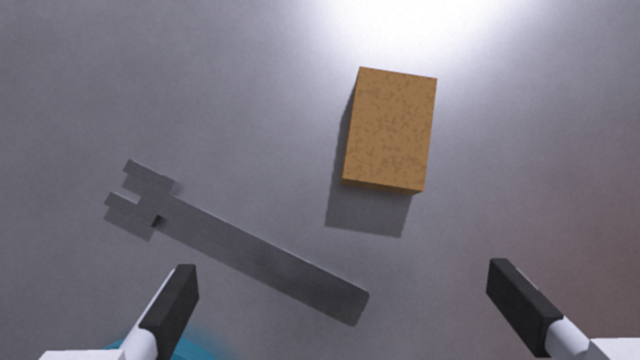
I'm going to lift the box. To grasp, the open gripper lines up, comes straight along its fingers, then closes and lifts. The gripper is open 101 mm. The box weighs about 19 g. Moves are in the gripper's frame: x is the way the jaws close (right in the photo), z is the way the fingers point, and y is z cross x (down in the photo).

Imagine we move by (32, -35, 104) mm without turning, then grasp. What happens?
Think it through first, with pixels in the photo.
Open fingertips: (298, 131) and (470, 128)
Their height above the table: 19 mm
Way in: clear.
The fingers overlap it by 8 mm from their tips.
Width at the pads: 48 mm
Once gripped, the pads press on it about 10° from head-on.
Weight: about 19 g
Center of mass: (387, 132)
The pads can hold that.
Answer: It's held firmly, and lifts cleanly.
